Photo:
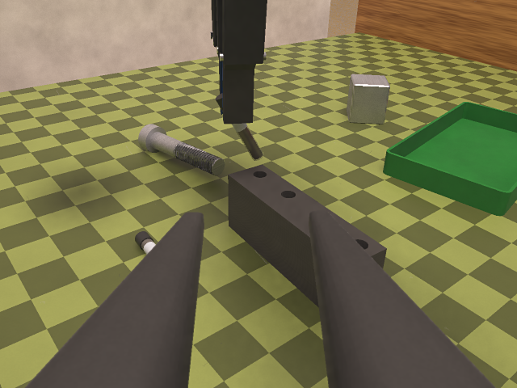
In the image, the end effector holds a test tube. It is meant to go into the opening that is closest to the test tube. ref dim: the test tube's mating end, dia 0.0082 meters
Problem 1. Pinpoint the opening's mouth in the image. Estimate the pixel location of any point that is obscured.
(259, 174)
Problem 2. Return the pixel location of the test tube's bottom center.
(258, 157)
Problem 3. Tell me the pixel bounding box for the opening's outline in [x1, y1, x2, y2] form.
[253, 171, 266, 177]
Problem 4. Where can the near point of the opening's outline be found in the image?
(259, 177)
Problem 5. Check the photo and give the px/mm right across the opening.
1.5
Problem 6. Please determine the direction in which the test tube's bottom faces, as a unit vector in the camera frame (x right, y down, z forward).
[0.46, 0.75, 0.47]
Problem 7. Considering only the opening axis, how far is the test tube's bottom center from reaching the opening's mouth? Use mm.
13.0 mm
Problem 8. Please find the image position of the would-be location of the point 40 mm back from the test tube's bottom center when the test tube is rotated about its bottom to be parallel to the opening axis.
(260, 100)
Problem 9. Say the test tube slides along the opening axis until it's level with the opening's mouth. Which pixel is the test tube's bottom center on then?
(258, 174)
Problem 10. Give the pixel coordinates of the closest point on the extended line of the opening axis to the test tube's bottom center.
(260, 157)
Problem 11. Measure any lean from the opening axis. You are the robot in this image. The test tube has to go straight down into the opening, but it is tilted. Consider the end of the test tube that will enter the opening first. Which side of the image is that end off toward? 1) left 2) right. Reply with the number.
2
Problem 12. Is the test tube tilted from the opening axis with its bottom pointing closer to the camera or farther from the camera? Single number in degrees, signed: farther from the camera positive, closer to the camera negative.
2
